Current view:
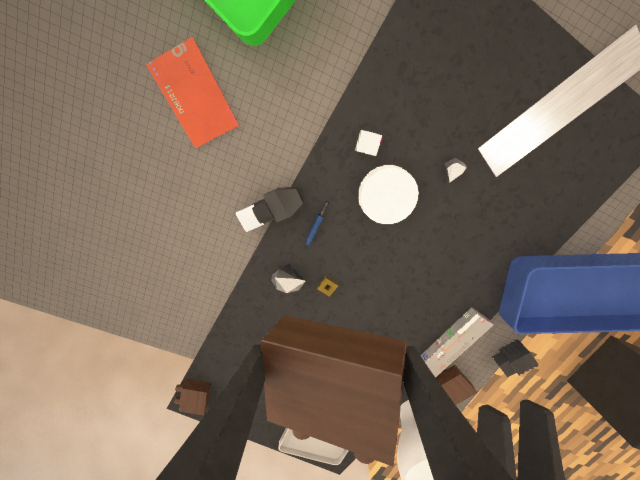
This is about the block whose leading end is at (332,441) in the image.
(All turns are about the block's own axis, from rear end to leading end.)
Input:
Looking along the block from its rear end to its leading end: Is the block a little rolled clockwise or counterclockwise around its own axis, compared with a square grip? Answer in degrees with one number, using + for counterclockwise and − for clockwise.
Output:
-18.6
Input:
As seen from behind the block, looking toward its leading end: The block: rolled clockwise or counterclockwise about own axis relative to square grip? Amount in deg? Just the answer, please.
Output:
18.6° clockwise
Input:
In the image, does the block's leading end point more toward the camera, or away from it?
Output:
away
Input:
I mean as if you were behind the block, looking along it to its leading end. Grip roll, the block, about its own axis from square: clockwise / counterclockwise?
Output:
clockwise
